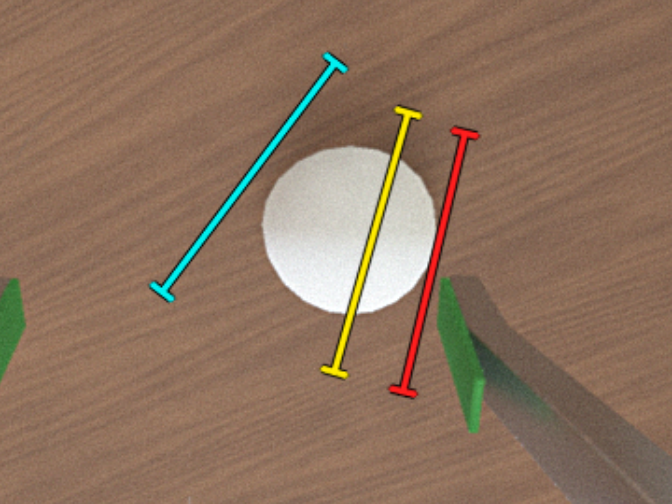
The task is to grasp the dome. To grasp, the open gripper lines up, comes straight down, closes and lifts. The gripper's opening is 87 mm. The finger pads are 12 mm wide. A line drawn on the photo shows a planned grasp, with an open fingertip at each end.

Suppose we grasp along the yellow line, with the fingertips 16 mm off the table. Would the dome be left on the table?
Yes
